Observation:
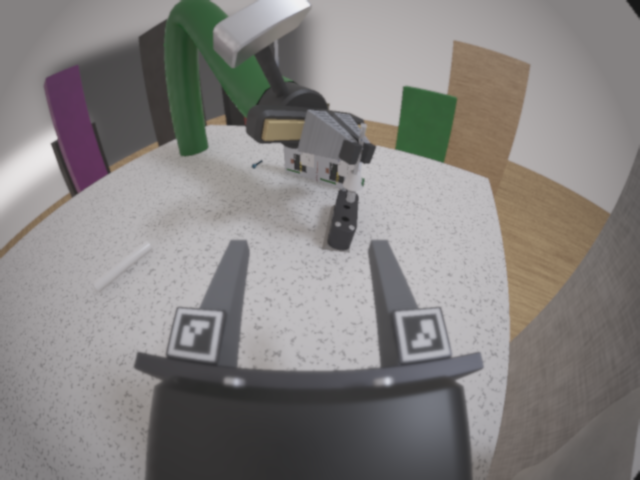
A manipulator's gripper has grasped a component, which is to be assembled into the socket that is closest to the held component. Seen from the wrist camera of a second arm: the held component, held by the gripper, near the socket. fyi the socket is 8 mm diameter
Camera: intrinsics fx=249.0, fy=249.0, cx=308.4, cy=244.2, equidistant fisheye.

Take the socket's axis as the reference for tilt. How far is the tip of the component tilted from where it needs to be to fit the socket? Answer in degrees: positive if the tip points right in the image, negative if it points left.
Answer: +5°
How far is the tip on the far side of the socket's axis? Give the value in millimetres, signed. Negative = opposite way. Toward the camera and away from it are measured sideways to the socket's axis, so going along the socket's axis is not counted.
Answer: -1
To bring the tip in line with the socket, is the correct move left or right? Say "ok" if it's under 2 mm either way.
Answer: ok
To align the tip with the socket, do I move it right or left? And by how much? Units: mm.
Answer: right, 1 mm
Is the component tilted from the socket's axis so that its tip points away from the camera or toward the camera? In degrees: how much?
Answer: away, 4 degrees
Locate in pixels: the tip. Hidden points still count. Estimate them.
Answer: (350, 200)
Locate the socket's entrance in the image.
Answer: (345, 219)
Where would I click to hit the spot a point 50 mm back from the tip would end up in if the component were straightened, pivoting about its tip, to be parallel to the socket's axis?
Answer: (365, 149)
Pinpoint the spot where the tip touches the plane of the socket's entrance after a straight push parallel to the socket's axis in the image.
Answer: (344, 219)
